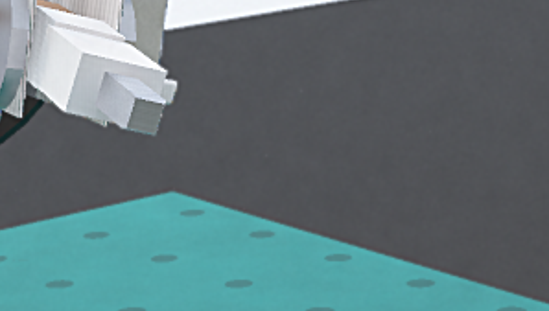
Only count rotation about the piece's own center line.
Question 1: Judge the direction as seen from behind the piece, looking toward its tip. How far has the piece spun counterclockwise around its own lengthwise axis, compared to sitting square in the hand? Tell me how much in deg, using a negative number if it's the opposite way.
7
